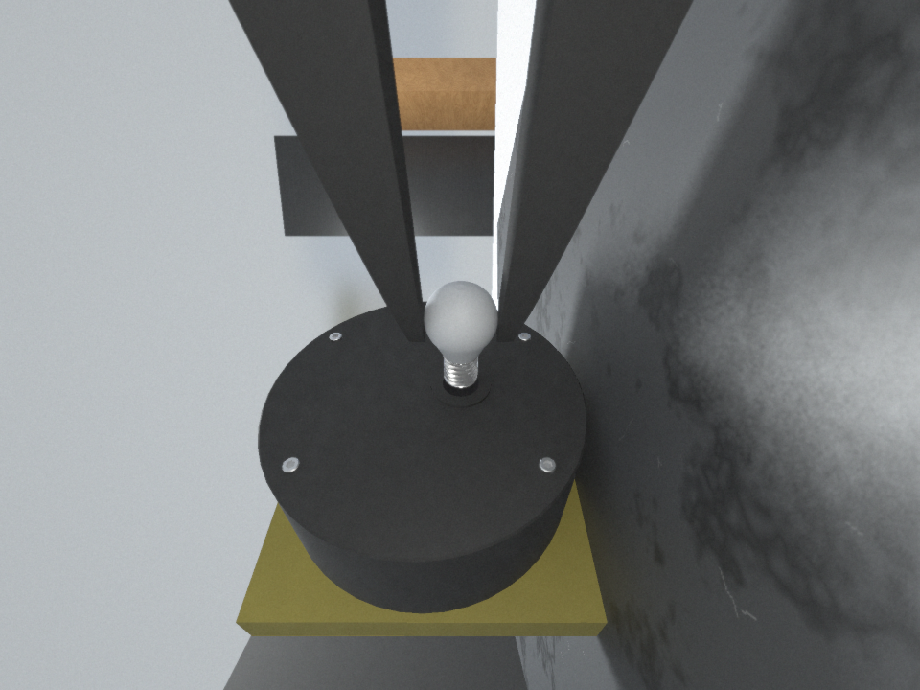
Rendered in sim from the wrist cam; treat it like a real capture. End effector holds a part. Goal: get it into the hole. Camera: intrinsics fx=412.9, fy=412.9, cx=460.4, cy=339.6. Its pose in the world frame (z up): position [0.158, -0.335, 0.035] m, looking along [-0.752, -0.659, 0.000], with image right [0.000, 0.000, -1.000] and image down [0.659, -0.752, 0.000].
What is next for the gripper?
It's lined up and straight, so push it straight in.

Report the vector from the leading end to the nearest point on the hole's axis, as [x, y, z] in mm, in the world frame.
[0.1, 0.0, 0.0]

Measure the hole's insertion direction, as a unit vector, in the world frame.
[0.00, -1.00, 0.00]

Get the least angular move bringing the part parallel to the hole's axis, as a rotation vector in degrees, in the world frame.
[0, 0, 0]
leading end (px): x=460, y=376
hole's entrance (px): x=460, y=382
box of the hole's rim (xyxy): [442, 369, 478, 396]
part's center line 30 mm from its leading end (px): x=460, y=308
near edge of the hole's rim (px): x=460, y=396
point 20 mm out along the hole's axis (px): x=460, y=340
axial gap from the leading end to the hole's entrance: 3 mm
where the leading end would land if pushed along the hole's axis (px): x=460, y=382
